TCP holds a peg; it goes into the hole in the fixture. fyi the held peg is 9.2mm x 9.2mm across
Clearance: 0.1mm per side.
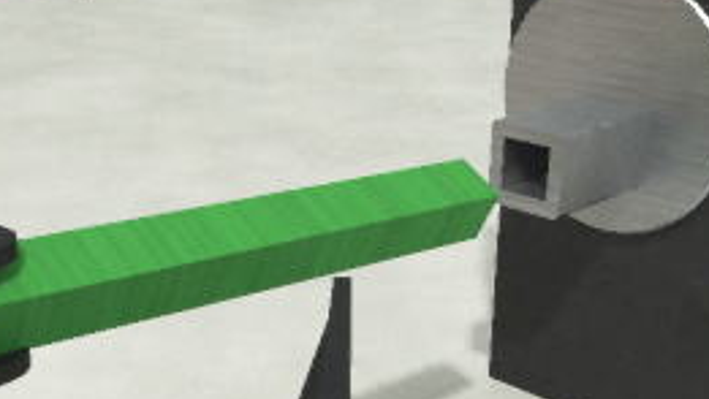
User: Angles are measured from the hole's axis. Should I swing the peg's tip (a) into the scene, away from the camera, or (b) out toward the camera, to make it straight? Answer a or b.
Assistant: a

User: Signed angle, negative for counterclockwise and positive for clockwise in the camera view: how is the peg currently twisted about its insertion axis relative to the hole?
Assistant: 26.6°

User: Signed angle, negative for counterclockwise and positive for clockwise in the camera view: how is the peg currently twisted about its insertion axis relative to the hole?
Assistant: 26.6°

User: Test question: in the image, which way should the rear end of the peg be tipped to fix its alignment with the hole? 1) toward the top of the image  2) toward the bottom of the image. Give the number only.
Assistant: 2

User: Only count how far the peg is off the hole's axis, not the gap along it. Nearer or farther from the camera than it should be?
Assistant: nearer

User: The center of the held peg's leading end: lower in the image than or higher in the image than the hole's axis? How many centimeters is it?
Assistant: lower, 0.17 cm

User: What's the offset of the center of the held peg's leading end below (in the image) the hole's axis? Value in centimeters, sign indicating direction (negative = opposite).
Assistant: 0.17

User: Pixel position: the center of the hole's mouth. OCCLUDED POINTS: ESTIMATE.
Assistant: x=524, y=169

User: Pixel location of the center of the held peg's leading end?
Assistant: x=469, y=198

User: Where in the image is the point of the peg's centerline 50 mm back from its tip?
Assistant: x=218, y=252

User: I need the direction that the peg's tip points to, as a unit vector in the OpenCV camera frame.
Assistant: [0.74, -0.20, 0.64]

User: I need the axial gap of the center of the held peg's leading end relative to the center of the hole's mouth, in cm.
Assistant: 1.70 cm

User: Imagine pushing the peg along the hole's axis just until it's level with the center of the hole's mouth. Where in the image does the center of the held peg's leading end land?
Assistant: x=532, y=177
